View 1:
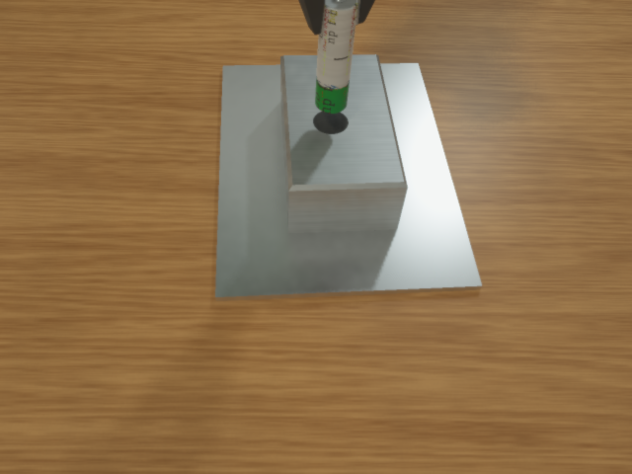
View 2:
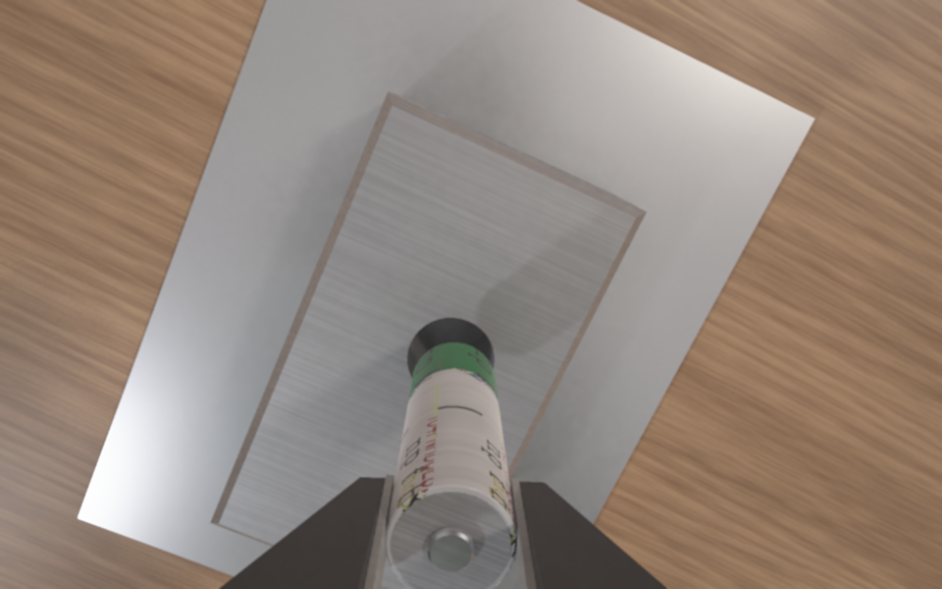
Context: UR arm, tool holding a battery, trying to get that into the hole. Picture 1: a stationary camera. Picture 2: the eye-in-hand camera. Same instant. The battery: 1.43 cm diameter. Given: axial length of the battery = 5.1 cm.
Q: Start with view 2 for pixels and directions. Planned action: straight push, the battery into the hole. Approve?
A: Yes. It's lined up and straight, so guide it straight in.
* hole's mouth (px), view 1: (330, 121)
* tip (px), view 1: (330, 103)
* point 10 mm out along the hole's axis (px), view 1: (332, 104)
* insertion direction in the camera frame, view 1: [-0.04, 0.60, 0.80]
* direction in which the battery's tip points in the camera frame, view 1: [-0.04, 0.60, 0.80]
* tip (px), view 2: (453, 381)
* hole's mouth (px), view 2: (450, 359)
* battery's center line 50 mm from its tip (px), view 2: (451, 546)
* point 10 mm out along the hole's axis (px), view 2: (450, 378)
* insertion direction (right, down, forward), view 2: [-0.02, -0.24, 0.97]
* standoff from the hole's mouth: 11 mm
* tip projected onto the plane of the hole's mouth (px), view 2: (454, 360)
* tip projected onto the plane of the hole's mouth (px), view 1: (329, 122)

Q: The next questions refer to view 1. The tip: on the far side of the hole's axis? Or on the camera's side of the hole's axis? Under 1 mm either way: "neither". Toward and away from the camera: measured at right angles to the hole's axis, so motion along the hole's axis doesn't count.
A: neither
